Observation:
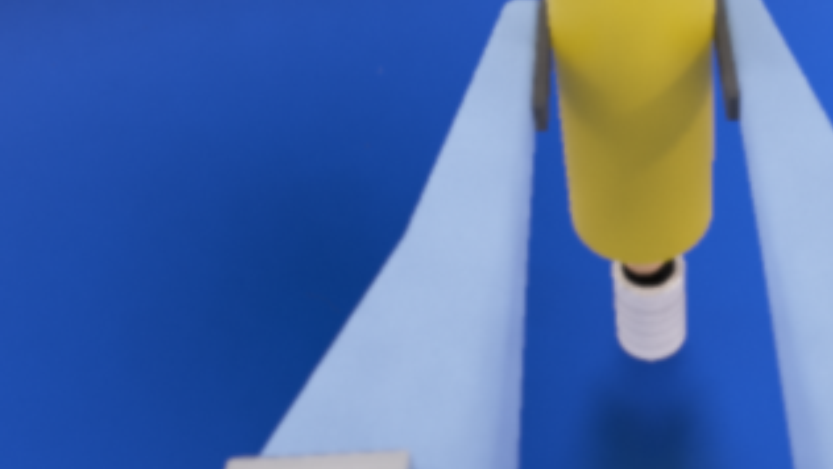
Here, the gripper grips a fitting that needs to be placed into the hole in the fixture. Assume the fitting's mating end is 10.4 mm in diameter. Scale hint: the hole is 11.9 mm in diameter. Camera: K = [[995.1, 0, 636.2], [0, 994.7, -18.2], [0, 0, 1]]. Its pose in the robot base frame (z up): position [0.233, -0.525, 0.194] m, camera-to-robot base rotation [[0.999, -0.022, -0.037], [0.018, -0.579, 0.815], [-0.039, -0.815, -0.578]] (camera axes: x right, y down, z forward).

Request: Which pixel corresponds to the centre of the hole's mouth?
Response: (648, 265)
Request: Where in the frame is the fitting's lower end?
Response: (644, 257)
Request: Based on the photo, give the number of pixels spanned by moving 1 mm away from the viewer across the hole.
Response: 3.8
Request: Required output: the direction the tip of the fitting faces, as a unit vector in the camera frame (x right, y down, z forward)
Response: [0.04, 0.81, 0.59]
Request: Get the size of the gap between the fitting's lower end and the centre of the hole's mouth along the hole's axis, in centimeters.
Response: 0.1
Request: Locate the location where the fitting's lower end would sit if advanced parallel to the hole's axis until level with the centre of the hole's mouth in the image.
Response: (644, 260)
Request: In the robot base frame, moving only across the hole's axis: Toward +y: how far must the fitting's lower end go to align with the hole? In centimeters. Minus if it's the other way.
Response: -0.1
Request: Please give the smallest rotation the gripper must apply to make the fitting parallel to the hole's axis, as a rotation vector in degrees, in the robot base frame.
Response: [-1, 0, 0]
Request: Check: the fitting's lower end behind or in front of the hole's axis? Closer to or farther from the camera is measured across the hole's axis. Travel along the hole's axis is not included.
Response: behind
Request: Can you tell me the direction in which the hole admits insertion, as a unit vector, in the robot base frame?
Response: [0.00, 0.00, -1.00]
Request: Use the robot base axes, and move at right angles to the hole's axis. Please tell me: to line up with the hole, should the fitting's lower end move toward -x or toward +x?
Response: +x
